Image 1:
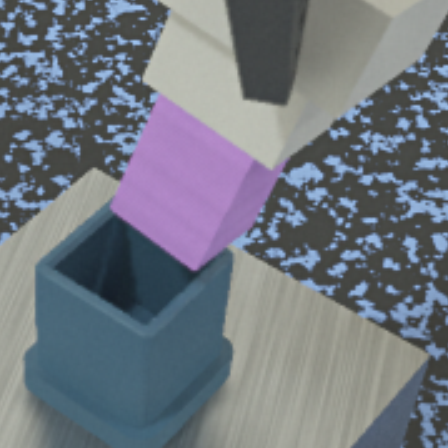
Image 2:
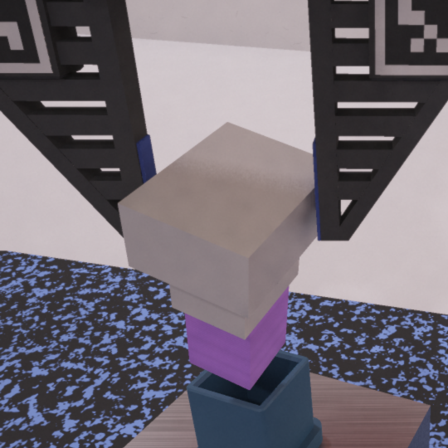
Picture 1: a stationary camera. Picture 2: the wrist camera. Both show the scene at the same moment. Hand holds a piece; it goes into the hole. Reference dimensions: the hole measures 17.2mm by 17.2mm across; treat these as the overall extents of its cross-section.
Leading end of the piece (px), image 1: (179, 220)
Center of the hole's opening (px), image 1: (135, 259)
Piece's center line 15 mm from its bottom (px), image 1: (220, 138)
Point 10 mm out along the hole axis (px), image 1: (138, 210)
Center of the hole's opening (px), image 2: (249, 371)
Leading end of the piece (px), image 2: (239, 353)
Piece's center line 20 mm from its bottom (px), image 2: (238, 292)
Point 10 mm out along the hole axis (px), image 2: (244, 337)
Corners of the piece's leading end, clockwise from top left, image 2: (229, 320), (283, 344), (249, 390), (192, 363)
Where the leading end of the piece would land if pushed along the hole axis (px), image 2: (243, 388)
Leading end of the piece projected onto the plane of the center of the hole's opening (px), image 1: (175, 268)
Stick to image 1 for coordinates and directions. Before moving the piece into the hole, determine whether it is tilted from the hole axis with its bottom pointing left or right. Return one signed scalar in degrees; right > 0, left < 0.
-16
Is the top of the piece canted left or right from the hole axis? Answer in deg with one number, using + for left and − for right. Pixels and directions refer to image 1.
-16
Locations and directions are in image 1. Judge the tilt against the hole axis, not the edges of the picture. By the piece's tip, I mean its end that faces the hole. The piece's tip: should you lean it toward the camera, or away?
away
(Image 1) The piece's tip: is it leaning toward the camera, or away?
toward
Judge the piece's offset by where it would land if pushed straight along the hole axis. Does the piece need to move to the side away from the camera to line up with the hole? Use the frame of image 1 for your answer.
Yes
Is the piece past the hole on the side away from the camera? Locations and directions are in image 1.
No
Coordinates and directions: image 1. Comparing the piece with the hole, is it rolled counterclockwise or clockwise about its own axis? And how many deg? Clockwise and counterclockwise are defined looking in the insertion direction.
1° counterclockwise
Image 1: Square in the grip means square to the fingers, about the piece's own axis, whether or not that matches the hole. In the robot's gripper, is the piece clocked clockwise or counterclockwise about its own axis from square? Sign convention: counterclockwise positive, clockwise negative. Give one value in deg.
-23
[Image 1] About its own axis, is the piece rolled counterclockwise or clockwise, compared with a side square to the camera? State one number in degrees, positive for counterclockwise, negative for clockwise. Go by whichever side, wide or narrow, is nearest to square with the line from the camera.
-18
